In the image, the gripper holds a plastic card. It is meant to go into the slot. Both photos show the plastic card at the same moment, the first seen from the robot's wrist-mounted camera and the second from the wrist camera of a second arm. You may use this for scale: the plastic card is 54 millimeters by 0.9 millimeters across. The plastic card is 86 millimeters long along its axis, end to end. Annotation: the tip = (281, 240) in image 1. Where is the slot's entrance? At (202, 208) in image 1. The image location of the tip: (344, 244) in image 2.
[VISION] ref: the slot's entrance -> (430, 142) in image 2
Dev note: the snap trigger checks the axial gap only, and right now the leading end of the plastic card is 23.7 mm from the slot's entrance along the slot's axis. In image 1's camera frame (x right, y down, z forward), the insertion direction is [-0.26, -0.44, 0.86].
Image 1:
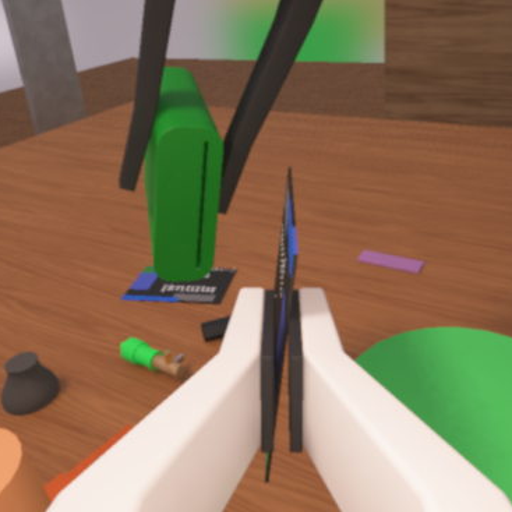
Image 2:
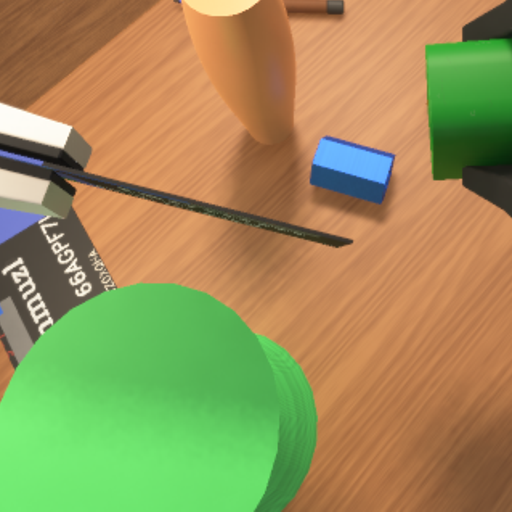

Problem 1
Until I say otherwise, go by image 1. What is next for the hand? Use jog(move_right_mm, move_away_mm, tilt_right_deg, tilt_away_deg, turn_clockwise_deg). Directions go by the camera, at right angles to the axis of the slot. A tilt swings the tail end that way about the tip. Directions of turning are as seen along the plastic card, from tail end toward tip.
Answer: jog(-22.8, -10.3, 10, 17, -1)
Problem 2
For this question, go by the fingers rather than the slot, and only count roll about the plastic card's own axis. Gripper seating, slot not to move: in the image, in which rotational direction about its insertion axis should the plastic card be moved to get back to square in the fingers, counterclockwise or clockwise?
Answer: Counterclockwise
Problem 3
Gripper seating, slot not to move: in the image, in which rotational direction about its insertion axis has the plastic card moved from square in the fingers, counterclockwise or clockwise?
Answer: Clockwise
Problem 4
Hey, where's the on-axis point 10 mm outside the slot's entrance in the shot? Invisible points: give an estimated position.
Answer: (205, 221)
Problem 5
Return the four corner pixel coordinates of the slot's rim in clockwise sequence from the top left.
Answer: (204, 145), (208, 145), (199, 266), (196, 266)
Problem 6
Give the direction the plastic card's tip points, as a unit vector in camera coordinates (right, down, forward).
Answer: [0.00, -0.24, 0.97]
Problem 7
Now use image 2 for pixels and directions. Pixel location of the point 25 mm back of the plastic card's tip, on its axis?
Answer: (249, 220)
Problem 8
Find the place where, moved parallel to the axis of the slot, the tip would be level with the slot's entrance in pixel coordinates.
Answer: (437, 239)
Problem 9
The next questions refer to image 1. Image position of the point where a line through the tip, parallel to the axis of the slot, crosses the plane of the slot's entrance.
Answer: (265, 208)
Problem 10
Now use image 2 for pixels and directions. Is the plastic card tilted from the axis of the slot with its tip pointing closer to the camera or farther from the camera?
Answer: Farther
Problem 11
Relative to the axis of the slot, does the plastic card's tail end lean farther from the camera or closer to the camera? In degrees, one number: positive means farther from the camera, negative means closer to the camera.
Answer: -10
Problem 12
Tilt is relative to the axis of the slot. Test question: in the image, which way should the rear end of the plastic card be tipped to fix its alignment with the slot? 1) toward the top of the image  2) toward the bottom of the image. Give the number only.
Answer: 2
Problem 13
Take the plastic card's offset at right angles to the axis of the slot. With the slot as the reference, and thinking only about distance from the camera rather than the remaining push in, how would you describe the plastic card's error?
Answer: Closer to the camera than the target
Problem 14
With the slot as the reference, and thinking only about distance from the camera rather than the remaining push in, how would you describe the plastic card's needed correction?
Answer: Further from the camera
